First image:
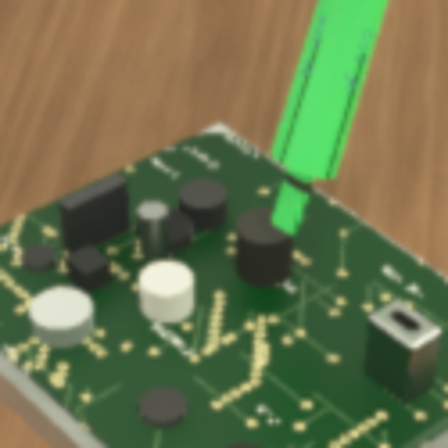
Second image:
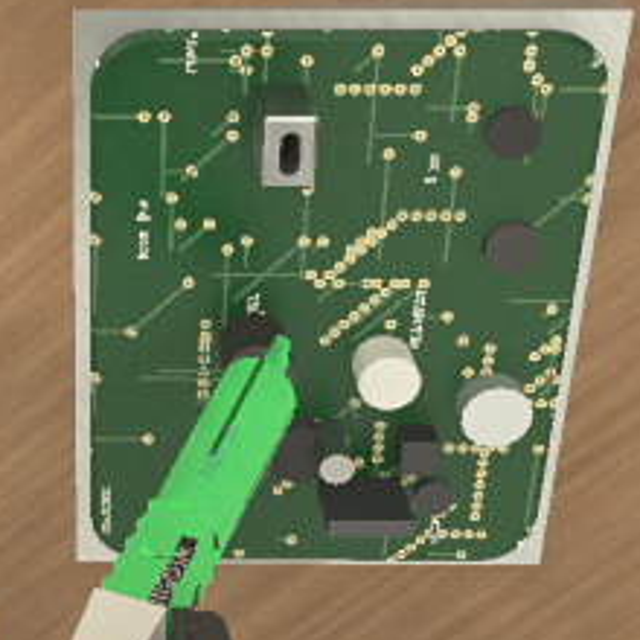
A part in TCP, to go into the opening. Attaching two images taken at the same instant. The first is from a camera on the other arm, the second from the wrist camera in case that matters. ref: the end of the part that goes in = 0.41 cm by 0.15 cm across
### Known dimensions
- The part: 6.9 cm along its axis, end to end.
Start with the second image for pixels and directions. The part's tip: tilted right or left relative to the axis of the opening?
right
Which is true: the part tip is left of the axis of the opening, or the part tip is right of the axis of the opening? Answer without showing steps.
left
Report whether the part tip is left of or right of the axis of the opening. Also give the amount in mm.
left, 5.8 mm
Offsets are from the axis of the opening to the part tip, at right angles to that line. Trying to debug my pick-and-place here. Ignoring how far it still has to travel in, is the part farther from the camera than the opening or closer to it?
Farther
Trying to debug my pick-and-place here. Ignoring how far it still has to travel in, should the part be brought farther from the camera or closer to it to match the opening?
Closer
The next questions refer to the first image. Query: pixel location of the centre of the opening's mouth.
(405,321)
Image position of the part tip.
(283,227)
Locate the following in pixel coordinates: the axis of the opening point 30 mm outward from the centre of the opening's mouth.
(430,106)
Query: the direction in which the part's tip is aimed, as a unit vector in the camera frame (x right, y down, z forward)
[-0.28, 0.84, 0.46]
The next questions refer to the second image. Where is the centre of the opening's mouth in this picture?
(290,154)
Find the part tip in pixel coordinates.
(281,351)
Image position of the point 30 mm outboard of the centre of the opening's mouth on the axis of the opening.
(336,302)
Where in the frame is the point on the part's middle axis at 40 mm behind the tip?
(145,605)
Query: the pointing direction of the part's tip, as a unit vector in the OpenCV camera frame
[0.39, -0.43, 0.81]
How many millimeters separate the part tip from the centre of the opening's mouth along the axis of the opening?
1.3 mm
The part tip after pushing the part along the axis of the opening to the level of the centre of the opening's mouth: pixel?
(280,344)
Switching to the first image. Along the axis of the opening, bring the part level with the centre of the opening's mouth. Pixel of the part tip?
(283,236)
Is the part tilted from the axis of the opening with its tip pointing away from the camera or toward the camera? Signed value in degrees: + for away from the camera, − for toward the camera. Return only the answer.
-18.2
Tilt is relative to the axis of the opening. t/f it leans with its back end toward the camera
false
